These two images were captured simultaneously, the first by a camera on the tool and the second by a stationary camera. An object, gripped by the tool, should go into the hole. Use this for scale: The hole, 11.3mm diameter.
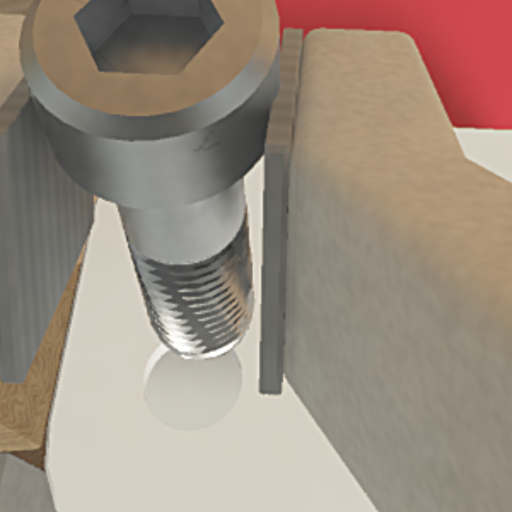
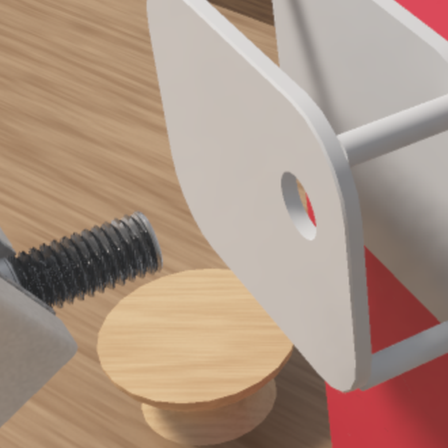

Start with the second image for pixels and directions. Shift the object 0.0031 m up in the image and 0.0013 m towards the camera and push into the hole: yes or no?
No. That move goes the wrong way. Move the object 0.0031 m down in the image and 0.0013 m towards the camera. Then push it straight in.
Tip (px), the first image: (202, 309)
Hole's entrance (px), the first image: (192, 379)
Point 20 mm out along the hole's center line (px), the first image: (177, 306)
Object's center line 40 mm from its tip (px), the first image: (157, 64)
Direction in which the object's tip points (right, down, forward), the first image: [-0.03, 0.62, 0.78]
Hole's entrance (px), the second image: (298, 205)
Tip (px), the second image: (149, 241)
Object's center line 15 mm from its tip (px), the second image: (54, 275)
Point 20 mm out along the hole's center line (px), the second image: (180, 251)
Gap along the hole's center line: 0.0234 m
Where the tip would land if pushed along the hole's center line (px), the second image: (288, 188)
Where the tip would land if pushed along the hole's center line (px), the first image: (217, 395)
